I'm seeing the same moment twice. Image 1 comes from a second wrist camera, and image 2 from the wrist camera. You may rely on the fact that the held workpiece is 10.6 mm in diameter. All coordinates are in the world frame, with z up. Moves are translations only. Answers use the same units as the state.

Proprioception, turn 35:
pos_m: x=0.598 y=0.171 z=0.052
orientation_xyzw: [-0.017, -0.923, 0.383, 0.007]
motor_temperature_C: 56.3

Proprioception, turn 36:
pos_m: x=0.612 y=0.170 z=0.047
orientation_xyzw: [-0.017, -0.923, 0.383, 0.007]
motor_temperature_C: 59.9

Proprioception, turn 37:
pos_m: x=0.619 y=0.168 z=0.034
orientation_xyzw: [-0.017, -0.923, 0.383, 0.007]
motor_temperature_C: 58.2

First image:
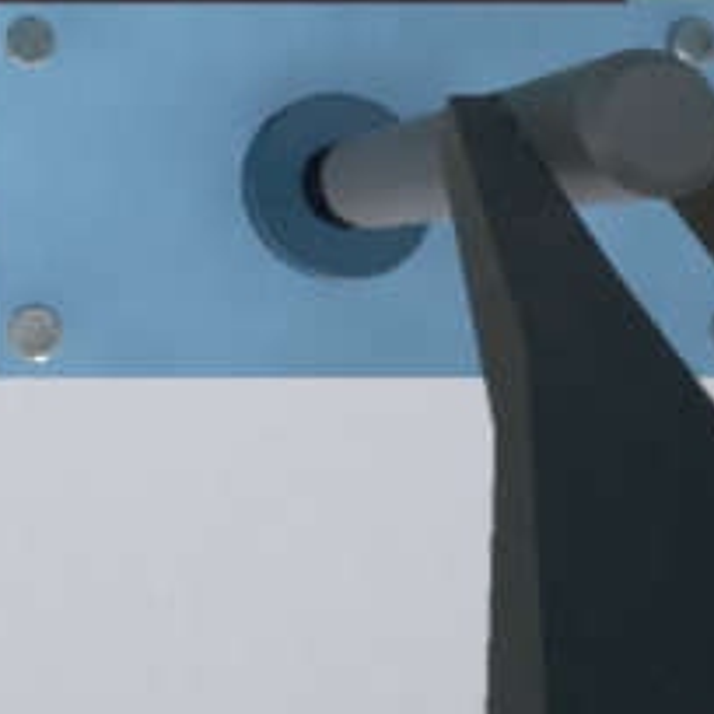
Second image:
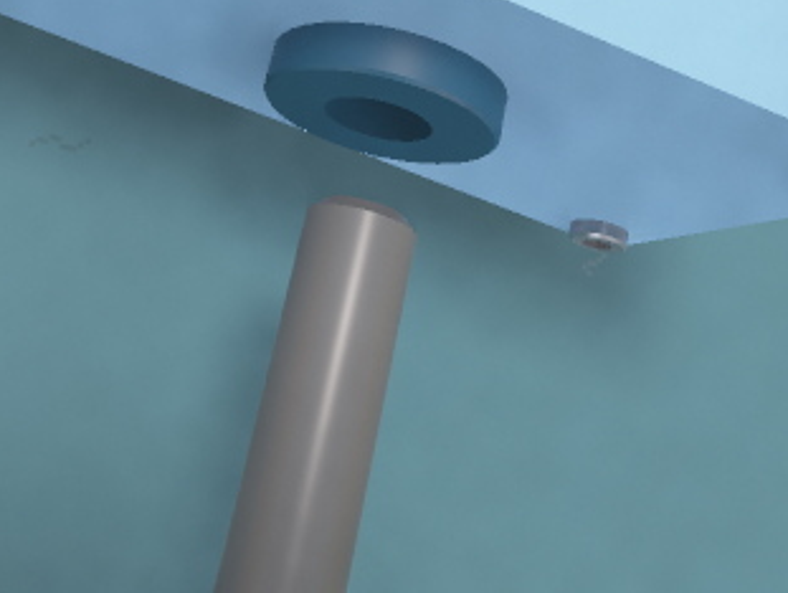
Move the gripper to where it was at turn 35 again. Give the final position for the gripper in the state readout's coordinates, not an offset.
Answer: x=0.598 y=0.171 z=0.052
